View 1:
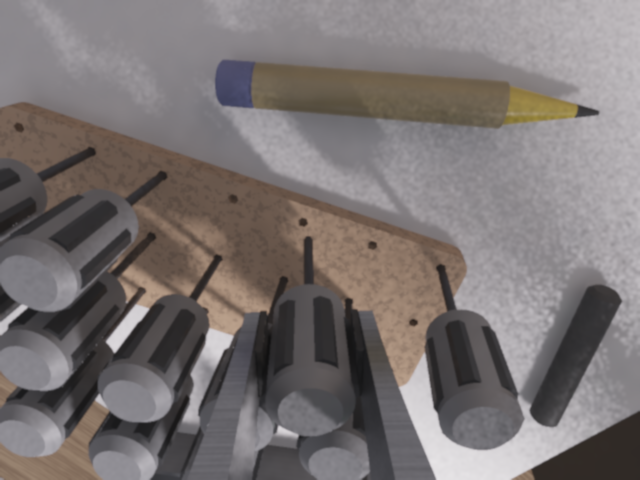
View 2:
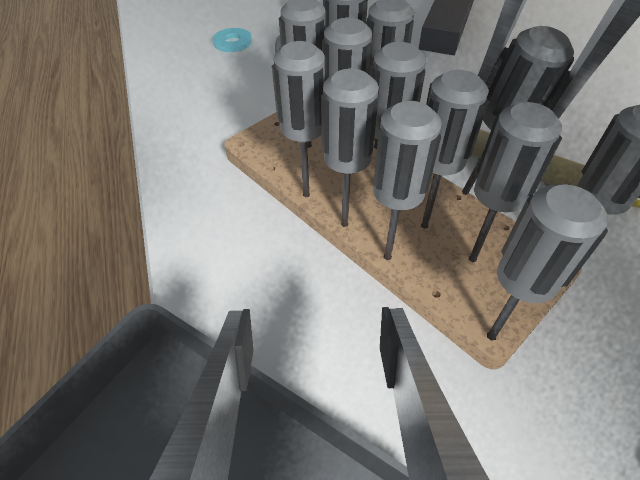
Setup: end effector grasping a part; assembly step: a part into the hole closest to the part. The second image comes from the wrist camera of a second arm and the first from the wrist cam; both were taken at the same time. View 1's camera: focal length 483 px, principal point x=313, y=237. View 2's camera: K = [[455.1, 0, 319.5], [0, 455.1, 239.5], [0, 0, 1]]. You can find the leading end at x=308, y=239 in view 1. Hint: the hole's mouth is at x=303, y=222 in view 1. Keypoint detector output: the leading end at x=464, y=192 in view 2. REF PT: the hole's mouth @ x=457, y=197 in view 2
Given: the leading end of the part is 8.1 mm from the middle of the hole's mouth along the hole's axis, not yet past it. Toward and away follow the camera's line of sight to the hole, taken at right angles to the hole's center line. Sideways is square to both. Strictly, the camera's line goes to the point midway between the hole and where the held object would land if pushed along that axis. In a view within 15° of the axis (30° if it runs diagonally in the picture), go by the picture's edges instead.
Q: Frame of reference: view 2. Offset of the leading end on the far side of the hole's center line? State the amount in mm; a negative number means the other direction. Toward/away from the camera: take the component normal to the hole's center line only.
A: -3.7
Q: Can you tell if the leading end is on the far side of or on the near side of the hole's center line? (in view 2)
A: Near side
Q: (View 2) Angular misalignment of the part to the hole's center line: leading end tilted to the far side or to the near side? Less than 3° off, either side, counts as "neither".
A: neither
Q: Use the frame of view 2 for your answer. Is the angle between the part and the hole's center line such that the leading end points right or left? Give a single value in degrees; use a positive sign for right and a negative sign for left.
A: -7
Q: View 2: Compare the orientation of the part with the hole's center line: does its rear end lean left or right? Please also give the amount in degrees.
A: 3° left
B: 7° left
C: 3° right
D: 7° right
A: D
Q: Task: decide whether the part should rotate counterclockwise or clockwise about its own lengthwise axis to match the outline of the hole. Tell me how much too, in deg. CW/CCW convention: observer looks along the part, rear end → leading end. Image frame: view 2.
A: Hard to tell from this view: somewhere between 22° clockwise and 8° counterclockwise. A closer look or another angle would help.
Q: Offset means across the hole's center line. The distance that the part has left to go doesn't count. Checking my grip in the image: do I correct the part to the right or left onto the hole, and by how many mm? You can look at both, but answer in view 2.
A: Left, 2.6 mm
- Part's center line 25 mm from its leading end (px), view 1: x=308, y=273
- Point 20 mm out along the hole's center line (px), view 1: x=295, y=244
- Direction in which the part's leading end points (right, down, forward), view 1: [-0.02, -0.45, 0.89]
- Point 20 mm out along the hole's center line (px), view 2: x=466, y=169
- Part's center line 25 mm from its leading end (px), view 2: x=483, y=158
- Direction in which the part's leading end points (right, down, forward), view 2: [-0.09, 0.56, 0.83]
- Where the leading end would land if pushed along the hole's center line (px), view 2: x=461, y=203
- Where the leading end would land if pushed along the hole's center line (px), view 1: x=310, y=230
